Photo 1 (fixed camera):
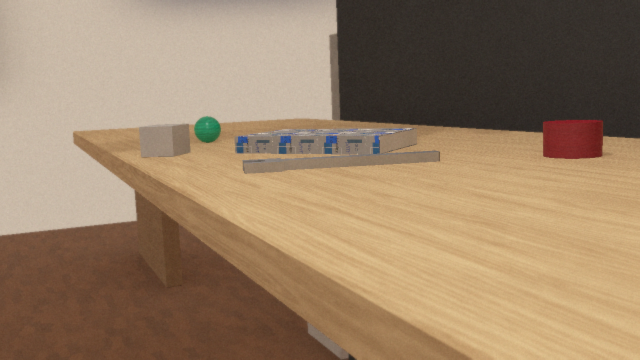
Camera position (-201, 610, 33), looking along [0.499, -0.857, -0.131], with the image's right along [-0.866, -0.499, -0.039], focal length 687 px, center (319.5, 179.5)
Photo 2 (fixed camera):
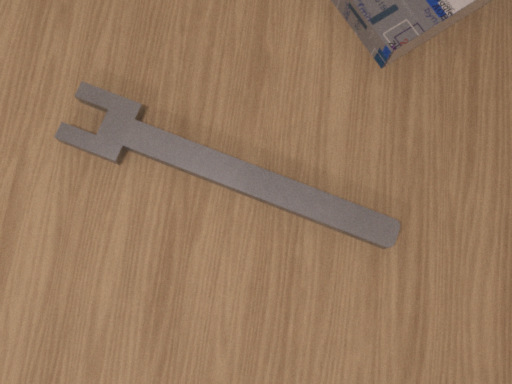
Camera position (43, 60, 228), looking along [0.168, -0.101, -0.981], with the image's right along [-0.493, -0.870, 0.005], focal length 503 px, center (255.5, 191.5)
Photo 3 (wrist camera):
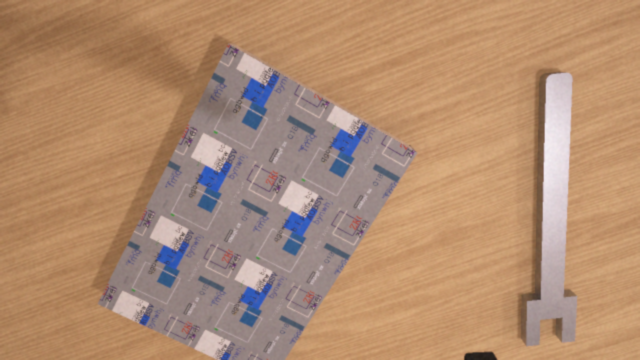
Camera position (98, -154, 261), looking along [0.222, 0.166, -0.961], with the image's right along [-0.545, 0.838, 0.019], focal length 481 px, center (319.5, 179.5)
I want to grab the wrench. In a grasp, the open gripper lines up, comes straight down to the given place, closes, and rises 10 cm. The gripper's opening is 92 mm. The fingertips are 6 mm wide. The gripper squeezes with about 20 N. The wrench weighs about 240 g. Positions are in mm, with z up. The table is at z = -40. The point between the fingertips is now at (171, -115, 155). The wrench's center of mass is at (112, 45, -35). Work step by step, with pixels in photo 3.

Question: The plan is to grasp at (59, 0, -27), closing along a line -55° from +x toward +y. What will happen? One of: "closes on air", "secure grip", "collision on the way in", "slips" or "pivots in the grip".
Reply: Open fingertips: (482, 132) and (632, 125)
Their height above the table: 13 mm
Way in: clear.
Between the pads: nothing. They close 4 mm short of it.
Answer: closes on air
